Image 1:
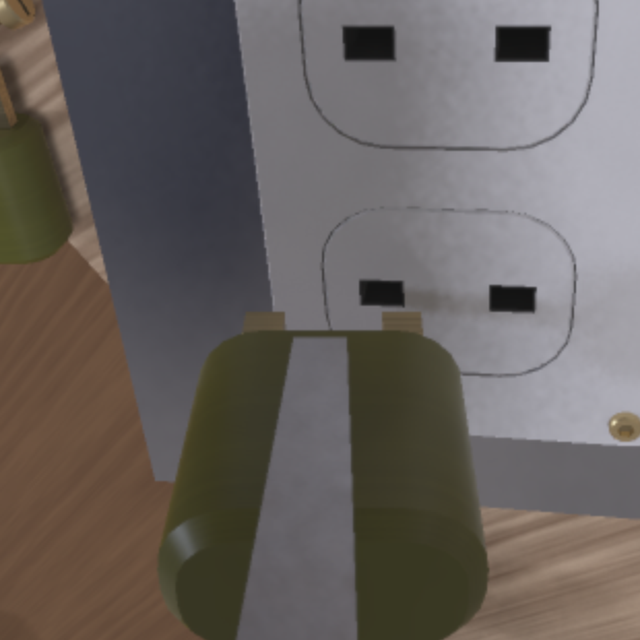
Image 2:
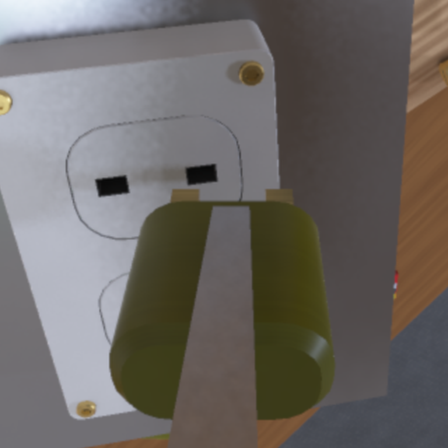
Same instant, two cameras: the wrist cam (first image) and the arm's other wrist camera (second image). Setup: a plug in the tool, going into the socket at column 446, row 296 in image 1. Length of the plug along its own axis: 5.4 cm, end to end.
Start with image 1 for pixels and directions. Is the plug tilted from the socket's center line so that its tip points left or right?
Left

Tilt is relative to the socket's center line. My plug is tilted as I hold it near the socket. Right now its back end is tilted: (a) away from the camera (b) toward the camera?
b

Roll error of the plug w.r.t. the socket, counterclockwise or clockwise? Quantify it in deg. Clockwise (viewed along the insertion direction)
3° clockwise

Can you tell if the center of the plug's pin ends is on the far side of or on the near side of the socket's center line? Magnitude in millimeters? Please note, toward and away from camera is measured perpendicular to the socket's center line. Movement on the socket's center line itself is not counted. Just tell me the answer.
2.9 mm to the far side

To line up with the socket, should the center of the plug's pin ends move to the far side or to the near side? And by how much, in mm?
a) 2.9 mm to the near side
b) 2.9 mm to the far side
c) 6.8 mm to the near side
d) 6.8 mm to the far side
a

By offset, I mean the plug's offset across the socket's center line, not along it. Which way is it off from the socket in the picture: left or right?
Left
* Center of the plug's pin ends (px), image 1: (333, 320)
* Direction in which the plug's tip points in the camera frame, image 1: [0.00, -0.51, 0.86]
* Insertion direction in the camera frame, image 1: [0.15, -0.53, 0.84]
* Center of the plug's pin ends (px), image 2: (232, 194)
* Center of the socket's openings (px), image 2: (157, 180)
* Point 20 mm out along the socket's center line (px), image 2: (159, 229)
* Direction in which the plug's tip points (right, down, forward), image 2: [0.00, -0.51, 0.86]
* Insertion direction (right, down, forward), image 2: [-0.15, -0.48, 0.86]
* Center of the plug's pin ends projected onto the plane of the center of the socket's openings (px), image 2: (228, 173)
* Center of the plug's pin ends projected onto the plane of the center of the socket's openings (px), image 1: (343, 288)
